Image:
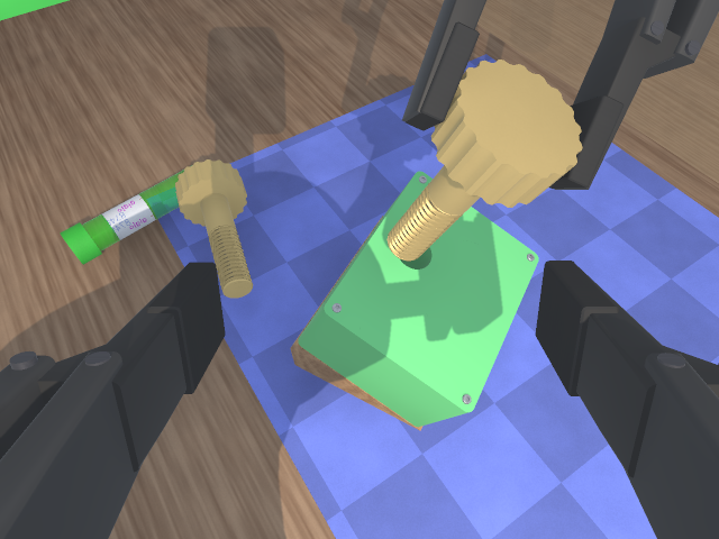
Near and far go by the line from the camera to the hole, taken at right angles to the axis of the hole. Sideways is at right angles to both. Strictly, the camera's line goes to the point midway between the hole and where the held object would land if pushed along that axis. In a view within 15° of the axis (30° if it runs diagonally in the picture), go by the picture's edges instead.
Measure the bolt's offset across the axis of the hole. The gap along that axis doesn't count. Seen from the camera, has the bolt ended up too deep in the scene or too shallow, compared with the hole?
Too shallow
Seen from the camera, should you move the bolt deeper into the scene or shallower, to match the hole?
Deeper
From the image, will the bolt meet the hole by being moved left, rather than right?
No
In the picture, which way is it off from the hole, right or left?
left
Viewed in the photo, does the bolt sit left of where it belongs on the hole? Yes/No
Yes
